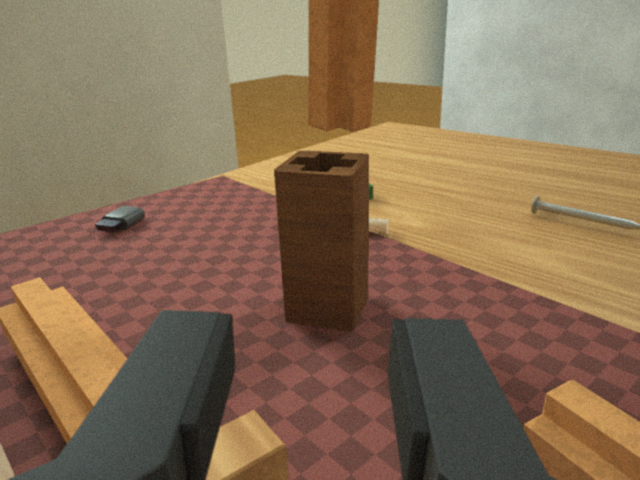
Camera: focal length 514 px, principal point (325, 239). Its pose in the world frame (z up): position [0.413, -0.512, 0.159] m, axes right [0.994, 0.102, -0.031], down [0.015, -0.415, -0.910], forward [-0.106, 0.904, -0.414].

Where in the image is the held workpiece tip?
(339, 122)
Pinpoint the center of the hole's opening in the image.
(323, 161)
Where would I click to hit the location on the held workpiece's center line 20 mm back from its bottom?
(341, 74)
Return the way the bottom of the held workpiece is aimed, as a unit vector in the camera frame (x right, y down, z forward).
[-0.02, 0.87, 0.50]
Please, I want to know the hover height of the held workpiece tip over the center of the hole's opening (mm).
12
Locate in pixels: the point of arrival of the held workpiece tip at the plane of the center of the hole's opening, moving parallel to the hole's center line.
(340, 149)
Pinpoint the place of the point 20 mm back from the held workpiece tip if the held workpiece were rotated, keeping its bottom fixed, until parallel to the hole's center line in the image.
(338, 74)
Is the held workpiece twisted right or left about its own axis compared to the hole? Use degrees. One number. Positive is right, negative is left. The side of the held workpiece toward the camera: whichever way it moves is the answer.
-30
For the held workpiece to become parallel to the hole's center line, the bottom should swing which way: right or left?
right
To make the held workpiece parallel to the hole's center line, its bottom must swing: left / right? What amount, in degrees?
3° right
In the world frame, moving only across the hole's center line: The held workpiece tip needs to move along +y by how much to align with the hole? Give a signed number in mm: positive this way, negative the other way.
-19
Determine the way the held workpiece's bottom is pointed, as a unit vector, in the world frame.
[-0.06, 0.09, -0.99]
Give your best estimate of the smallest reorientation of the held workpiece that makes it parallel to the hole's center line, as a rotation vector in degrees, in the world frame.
[-5, -3, 0]
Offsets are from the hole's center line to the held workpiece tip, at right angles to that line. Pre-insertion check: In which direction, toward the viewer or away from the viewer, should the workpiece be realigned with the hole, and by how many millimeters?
Toward the viewer, 18 mm
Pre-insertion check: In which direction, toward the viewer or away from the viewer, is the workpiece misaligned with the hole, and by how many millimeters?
Away from the viewer, 18 mm
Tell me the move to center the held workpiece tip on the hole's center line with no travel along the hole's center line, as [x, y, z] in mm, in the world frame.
[-5.4, -19.0, 0.0]
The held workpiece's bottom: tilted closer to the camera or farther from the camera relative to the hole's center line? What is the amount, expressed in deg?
5° farther
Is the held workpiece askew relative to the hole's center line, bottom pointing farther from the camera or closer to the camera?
farther
